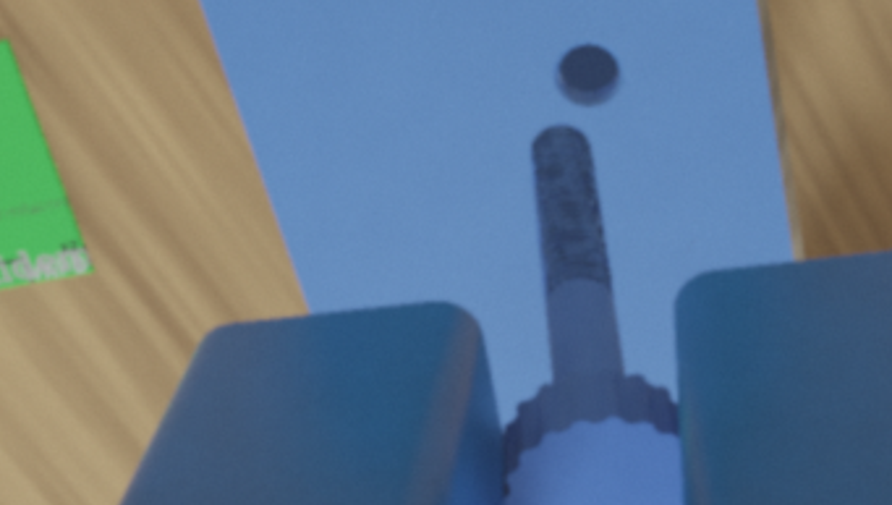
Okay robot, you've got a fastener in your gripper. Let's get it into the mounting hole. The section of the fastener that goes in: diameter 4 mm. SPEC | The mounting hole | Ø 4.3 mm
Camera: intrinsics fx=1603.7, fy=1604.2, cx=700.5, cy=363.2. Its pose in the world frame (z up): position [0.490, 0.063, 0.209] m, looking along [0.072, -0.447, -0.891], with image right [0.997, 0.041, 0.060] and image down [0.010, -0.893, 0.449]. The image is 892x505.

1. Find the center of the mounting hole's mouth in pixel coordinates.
(589, 74)
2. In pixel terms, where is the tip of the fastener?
(560, 149)
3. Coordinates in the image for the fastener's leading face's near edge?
(559, 122)
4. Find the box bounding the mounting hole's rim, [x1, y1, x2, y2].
[558, 45, 619, 102]
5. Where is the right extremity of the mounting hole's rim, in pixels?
(619, 73)
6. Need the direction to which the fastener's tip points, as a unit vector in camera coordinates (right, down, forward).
[-0.13, -0.64, 0.76]
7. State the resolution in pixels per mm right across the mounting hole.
14.5
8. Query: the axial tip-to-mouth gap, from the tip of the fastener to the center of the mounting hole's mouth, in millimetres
11.2 mm
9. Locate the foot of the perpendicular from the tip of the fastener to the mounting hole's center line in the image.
(592, 146)
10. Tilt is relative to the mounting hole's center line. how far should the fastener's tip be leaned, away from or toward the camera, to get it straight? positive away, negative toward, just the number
+6°
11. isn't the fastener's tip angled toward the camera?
yes
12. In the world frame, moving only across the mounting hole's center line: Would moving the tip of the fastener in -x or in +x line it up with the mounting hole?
+x
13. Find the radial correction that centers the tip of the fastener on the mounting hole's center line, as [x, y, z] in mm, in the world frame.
[2.0, 0.2, 0.0]
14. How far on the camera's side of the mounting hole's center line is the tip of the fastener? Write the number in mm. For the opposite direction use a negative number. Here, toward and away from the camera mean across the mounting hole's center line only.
-0.2
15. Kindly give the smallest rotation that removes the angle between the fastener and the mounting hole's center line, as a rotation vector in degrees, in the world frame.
[-6, -3, 0]
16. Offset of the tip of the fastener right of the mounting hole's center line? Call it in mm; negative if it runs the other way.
-2.1
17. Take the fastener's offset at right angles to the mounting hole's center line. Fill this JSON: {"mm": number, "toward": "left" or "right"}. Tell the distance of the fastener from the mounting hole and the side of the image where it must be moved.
{"mm": 2.1, "toward": "right"}
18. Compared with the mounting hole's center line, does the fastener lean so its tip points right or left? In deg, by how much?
left, 3°
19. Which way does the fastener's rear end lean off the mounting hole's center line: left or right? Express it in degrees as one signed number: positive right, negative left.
+3
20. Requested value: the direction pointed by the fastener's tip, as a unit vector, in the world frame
[-0.08, 0.22, -0.97]
